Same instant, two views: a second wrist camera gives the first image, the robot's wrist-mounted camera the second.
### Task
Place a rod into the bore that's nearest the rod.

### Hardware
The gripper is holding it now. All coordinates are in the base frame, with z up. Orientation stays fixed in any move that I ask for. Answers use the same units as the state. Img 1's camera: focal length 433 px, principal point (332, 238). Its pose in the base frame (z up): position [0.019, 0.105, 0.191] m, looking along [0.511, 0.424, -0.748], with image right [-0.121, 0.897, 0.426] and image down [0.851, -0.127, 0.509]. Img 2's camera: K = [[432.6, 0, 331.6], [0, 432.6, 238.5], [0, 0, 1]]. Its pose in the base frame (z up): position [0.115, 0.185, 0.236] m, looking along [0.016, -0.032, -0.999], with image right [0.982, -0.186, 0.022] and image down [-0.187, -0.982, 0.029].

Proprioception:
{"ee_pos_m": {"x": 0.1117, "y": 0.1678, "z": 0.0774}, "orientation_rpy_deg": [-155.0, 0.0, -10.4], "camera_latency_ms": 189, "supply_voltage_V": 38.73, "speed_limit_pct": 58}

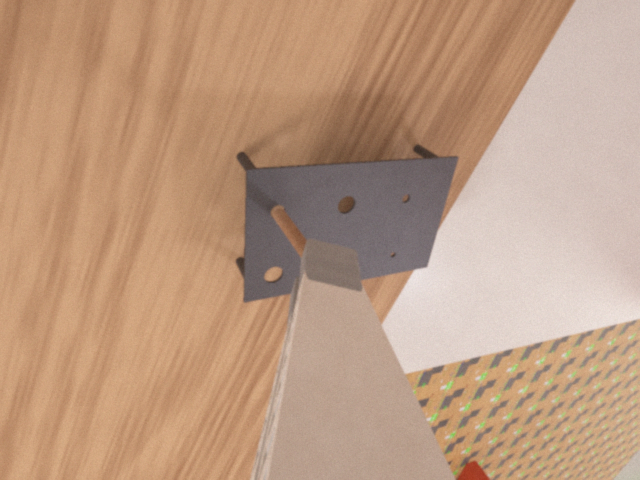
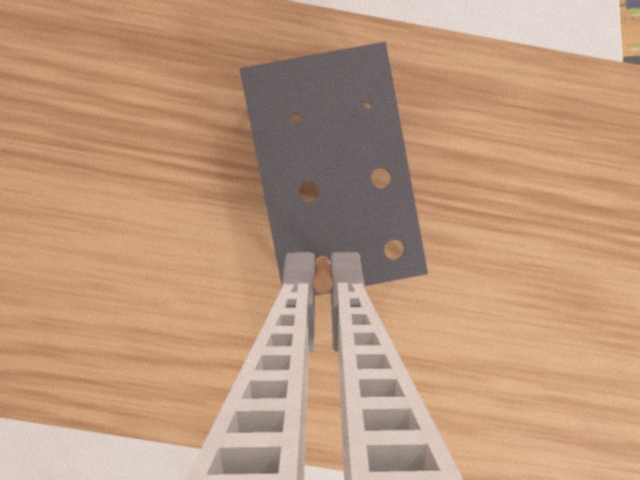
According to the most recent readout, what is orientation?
[-155.0, 0.0, -10.4]
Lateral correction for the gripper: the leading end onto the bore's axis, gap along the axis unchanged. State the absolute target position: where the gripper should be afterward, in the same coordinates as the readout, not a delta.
{"x": 0.1116, "y": 0.1678, "z": 0.0774}
